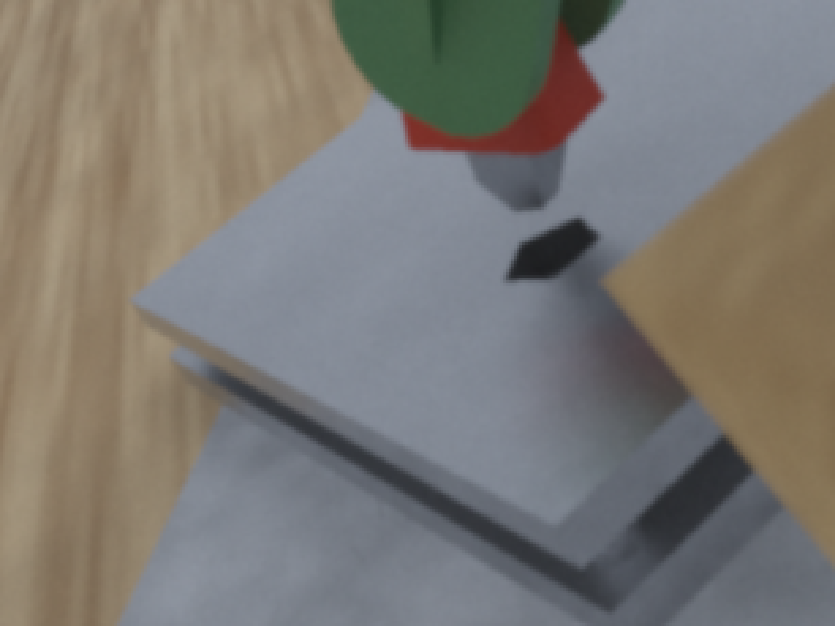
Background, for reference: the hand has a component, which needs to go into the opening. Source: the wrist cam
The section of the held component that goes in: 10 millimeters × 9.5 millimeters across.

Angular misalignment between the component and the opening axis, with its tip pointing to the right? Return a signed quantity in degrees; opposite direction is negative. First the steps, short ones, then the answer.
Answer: Tip at [534, 198]
10 mm back along its center line: [501, 113]
If it were straight, that would be at [487, 117]
The difference has a component of 13.6 px to the right
At about 10.34 px/mm, that's 13.6 / 10.34 = 1.3 mm
Its rear end leans asin(1.3 / 10) = 7° that way, so its tip points to the left
Answer: -7

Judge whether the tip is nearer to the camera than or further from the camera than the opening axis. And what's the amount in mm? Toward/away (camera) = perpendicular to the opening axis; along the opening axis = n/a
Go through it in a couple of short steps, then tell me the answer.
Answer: Tip at [534, 198], opening at [551, 251]
Gap along the axis ≈ 3.6 mm
Pushed straight in, it lands at [550, 227]
Its miss has a component of 20.9 px further from the camera
Scale that way ≈ 4.47 px/mm
Offset = 20.9 / 4.47 = 4.7 mm
Answer: further, 4.7 mm

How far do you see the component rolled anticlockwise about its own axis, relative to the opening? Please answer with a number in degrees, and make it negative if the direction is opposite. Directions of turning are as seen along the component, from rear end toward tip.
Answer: 17

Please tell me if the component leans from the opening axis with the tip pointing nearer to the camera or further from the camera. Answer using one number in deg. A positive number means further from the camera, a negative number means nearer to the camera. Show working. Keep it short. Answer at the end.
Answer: Tip at [534, 198]
10 mm back along its center line: [501, 113]
If it were straight, that would be at [487, 117]
The difference has a component of 2.7 px nearer to the camera
At about 3.75 px/mm, that's 2.7 / 3.75 = 0.7 mm
Its rear end leans asin(0.7 / 10) = 4° that way, so its tip points further from the camera
Answer: 4
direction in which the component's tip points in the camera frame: [0.37, 0.84, 0.40]
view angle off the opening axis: 64°
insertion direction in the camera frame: [0.49, 0.81, 0.33]
